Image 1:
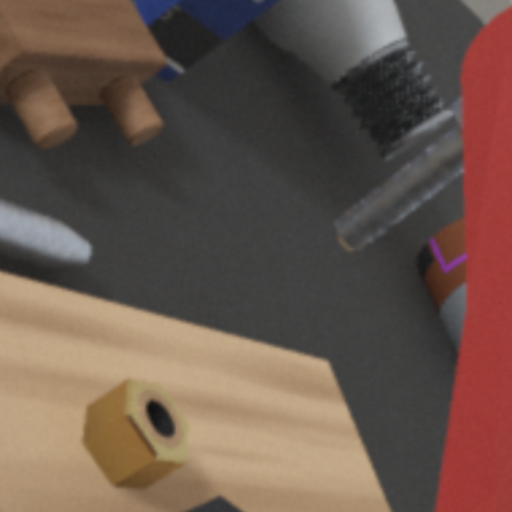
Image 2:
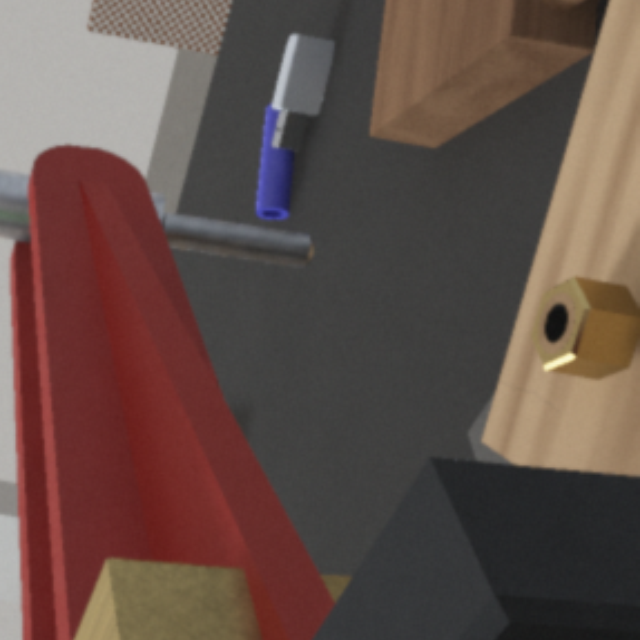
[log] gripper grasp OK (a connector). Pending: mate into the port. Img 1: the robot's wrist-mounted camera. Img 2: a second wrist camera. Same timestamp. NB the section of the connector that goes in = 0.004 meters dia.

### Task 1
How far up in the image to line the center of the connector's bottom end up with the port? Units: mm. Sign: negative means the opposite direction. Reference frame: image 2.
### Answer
-2.8
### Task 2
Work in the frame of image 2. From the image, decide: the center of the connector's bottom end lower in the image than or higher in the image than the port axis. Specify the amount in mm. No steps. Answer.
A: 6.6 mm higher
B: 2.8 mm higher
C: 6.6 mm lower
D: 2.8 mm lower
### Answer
B
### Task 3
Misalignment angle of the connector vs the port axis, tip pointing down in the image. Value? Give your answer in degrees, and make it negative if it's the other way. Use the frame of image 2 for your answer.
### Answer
-2
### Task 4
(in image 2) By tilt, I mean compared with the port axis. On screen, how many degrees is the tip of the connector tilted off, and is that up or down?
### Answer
2°, up
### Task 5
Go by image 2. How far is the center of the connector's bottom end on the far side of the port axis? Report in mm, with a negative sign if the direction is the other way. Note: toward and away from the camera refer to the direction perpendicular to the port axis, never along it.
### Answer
6.6
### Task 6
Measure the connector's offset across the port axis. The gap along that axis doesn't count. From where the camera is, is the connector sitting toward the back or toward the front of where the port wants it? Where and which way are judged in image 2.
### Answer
back
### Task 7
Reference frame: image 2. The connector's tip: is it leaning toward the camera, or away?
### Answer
toward
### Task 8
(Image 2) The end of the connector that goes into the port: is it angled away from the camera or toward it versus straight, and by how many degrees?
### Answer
Toward the camera, 3°
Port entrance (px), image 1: (160, 418)
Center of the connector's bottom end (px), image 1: (343, 238)
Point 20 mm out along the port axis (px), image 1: (307, 322)
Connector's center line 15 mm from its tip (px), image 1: (454, 153)
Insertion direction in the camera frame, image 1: [-0.80, 0.54, 0.28]
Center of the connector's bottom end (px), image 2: (310, 252)
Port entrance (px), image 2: (556, 323)
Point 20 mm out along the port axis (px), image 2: (380, 290)
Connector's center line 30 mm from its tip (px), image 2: (56, 212)
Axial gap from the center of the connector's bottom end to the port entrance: 26.4 mm
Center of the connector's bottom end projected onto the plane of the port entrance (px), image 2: (531, 293)
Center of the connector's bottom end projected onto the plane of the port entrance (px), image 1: (153, 365)
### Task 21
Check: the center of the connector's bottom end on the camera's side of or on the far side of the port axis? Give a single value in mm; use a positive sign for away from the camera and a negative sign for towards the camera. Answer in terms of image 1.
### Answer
4.9
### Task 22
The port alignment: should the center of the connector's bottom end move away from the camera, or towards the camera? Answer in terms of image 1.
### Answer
Towards
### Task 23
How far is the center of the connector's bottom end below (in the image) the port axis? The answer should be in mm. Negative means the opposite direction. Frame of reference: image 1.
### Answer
-5.2
